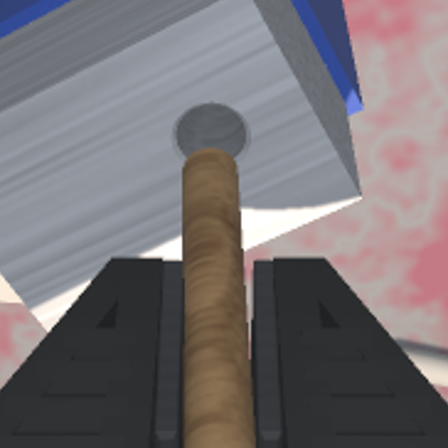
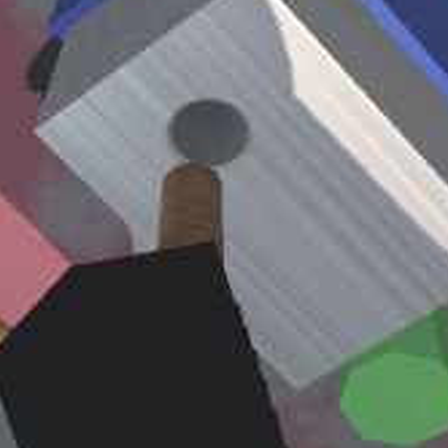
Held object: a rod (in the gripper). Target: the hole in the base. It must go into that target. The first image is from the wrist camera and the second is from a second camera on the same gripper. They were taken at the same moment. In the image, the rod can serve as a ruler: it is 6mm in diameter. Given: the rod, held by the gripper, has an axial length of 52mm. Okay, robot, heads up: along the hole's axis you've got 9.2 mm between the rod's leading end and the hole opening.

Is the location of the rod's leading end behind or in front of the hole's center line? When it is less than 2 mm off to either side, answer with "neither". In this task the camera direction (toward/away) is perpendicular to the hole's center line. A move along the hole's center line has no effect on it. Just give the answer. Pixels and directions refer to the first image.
neither
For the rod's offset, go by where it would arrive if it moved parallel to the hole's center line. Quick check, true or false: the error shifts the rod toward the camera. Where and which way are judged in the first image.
True
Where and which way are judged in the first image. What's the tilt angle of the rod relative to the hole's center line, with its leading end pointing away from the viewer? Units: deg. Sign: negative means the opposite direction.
-3.4
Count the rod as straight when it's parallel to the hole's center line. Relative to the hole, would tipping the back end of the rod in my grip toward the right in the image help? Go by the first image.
No
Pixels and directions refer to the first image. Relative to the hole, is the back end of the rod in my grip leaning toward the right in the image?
Yes
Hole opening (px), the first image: [211, 138]
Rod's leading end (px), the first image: [210, 171]
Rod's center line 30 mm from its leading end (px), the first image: [217, 364]
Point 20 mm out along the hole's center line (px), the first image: [210, 237]
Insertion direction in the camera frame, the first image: [0.00, -0.62, 0.78]
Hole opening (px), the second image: [209, 136]
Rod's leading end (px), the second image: [192, 188]
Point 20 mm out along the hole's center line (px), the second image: [196, 255]
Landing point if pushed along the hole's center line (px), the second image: [198, 138]
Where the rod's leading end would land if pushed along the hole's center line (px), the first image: [210, 129]
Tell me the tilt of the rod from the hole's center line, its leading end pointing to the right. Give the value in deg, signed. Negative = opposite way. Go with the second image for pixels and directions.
-2.8
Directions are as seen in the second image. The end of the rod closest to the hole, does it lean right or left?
It leans left.
